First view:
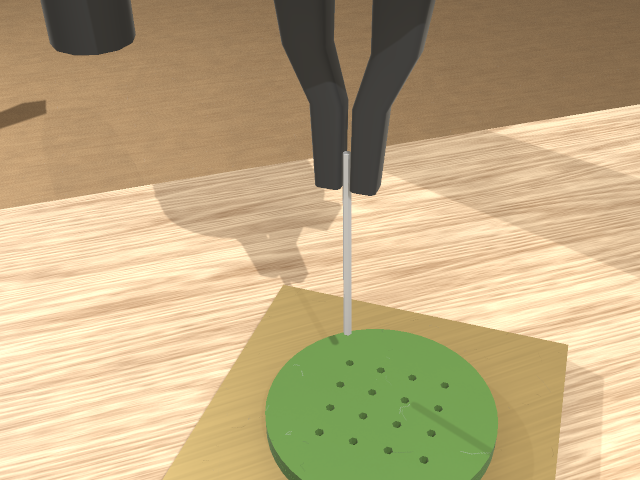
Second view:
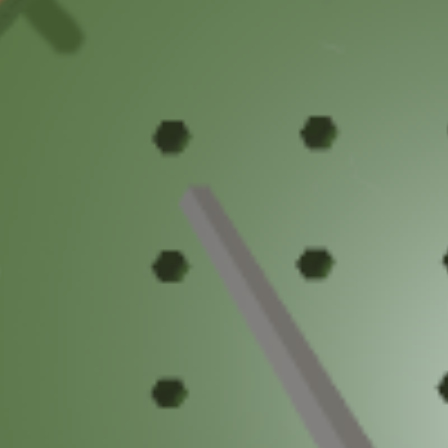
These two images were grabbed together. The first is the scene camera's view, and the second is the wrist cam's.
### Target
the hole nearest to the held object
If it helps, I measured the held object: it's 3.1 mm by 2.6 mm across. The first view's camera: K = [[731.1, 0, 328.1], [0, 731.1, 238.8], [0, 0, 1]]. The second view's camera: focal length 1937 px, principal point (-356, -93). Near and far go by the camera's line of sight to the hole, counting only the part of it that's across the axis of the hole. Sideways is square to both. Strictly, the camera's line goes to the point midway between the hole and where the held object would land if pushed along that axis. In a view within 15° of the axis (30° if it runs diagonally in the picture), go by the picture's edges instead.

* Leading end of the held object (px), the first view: (347, 333)
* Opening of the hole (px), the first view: (349, 363)
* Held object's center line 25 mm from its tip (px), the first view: (347, 278)
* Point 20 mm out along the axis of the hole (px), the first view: (350, 323)
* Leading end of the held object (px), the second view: (198, 202)
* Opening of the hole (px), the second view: (172, 137)
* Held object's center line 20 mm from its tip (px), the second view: (257, 300)
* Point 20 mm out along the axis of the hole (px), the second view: (228, 227)
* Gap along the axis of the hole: 15 mm
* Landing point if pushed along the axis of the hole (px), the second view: (158, 137)
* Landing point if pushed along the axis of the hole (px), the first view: (347, 362)
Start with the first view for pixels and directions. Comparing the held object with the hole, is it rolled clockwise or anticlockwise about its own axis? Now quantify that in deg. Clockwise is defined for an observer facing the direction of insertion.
Unclear from this view: probably between 7 degrees clockwise and 24 degrees anticlockwise. A closer look or another angle would help.
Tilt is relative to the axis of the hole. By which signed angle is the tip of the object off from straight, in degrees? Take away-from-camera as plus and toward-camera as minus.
-3°
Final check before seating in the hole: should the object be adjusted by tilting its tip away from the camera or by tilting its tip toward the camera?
It should be adjusted by tilting its tip 3° away from the camera.
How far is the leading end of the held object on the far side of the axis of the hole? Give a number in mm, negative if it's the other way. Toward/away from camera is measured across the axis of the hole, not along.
0
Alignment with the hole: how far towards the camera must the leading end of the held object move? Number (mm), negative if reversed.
0
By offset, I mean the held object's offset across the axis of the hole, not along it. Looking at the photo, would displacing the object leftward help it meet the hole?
No
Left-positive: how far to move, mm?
-1 mm
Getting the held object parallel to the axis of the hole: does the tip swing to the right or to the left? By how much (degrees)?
Left, 1 degree
